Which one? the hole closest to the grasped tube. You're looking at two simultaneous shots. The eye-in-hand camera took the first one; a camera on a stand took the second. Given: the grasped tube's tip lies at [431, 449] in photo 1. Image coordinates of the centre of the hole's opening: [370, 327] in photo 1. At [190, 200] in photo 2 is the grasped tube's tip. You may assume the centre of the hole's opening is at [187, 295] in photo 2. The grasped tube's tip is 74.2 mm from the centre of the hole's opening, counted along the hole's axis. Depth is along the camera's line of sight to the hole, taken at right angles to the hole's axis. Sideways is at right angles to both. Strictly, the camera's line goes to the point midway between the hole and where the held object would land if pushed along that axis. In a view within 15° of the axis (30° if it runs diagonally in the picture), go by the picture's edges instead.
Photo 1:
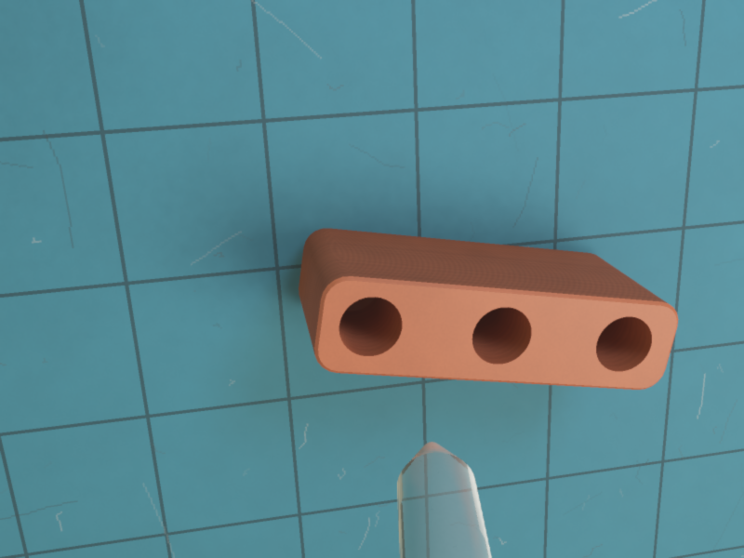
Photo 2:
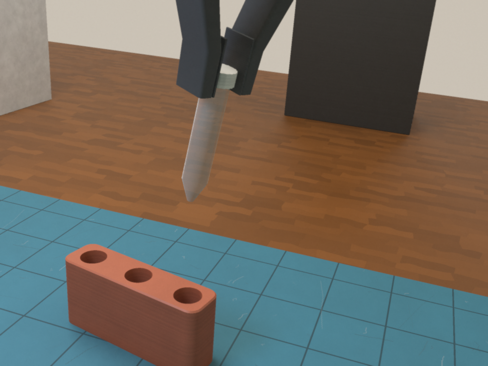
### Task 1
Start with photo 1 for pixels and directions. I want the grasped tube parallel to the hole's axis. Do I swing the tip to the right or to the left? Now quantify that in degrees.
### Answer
9° left

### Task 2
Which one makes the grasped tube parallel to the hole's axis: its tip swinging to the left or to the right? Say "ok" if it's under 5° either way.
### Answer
Left

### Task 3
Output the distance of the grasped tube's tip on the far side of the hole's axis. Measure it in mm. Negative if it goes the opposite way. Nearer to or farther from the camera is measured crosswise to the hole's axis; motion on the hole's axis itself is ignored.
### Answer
2.1

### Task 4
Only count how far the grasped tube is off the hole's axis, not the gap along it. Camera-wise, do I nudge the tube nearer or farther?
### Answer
nearer

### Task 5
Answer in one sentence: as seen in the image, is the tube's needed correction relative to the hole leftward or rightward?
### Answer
Its needed correction is leftward.

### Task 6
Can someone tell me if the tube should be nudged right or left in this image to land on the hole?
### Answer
It should be nudged left.

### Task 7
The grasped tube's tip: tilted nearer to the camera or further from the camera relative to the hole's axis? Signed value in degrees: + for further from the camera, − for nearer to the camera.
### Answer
5

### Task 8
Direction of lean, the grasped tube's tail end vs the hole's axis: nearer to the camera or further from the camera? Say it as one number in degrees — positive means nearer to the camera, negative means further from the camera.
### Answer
5
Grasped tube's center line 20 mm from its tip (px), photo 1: [437, 498]
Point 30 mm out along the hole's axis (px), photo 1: [388, 366]
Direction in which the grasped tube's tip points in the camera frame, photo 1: [0.01, -0.32, 0.95]
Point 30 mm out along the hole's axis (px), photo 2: [189, 259]
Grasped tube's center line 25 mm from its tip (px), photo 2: [197, 167]
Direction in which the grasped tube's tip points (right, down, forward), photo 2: [-0.23, 0.87, 0.44]
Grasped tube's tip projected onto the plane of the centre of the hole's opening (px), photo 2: [186, 293]
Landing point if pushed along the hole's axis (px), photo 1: [376, 331]

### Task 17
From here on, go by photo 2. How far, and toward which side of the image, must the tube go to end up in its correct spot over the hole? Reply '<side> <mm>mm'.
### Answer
right 0.9mm

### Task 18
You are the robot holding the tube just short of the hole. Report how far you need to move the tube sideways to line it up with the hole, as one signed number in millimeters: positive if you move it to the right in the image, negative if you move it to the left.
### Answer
+0.9 mm

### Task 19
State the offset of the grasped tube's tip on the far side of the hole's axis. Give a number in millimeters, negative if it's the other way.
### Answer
2.1
